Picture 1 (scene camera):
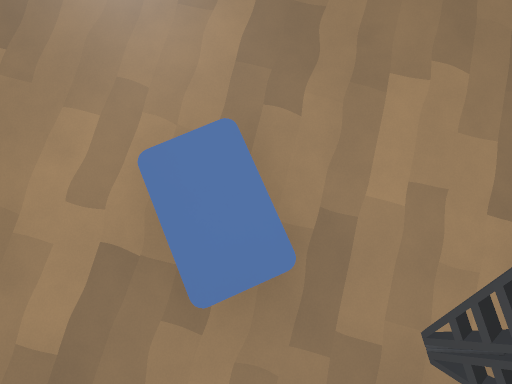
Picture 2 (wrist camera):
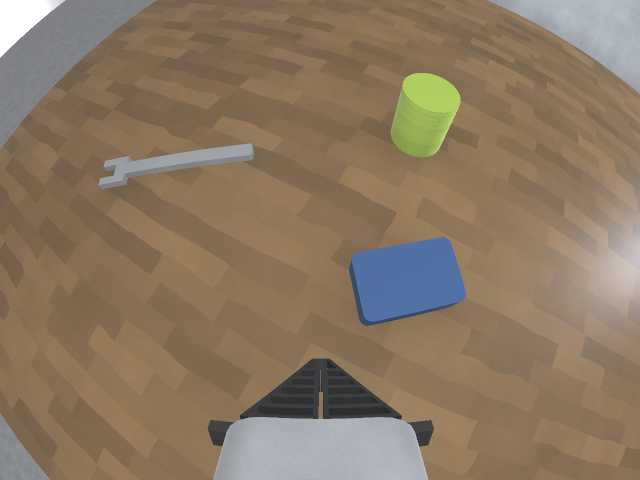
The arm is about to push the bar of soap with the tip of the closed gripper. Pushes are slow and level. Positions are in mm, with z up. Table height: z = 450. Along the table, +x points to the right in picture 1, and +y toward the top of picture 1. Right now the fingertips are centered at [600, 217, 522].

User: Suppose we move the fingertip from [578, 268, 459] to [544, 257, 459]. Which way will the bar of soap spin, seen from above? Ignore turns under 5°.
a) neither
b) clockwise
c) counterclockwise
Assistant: b
